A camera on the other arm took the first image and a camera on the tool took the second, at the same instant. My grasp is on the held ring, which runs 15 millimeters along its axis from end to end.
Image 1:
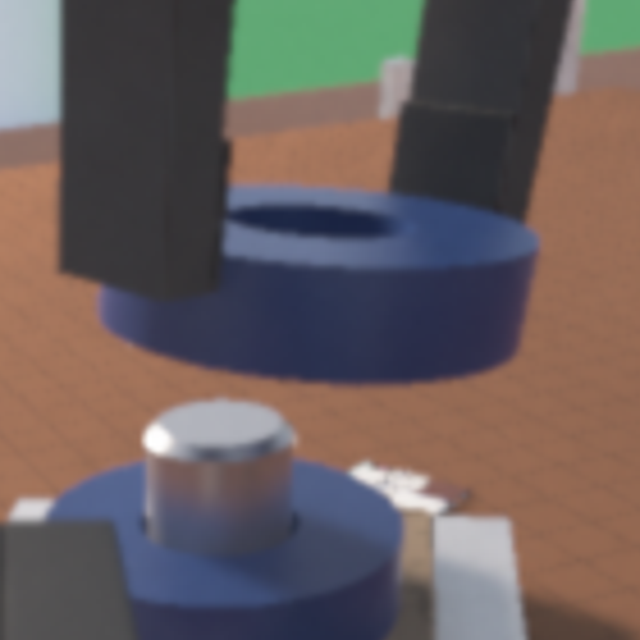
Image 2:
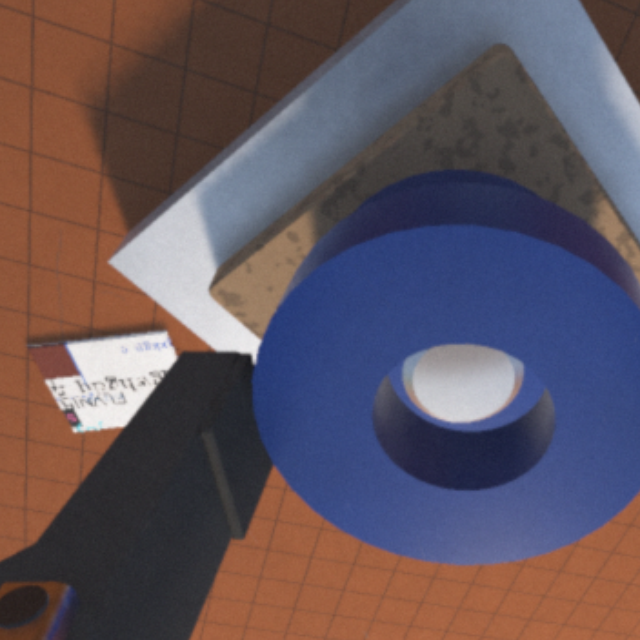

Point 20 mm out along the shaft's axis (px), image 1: [219, 303]
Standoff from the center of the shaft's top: 19.7 mm
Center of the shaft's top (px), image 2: [464, 381]
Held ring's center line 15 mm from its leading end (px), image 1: [317, 222]
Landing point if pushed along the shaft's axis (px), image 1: [300, 448]
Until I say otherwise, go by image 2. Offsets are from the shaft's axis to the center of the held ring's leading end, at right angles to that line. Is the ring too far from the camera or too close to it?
Too close to the camera, by 17.3 mm.
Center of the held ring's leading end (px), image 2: [468, 366]
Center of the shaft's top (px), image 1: [219, 422]
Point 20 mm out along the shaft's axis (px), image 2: [469, 447]
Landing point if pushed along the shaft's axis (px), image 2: [462, 305]
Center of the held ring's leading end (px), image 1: [304, 325]
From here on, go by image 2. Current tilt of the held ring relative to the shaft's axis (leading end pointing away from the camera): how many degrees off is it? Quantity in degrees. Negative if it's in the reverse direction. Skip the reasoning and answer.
+2
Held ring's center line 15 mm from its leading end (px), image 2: [464, 421]
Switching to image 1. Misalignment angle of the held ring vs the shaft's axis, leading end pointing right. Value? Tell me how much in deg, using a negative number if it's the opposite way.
-5
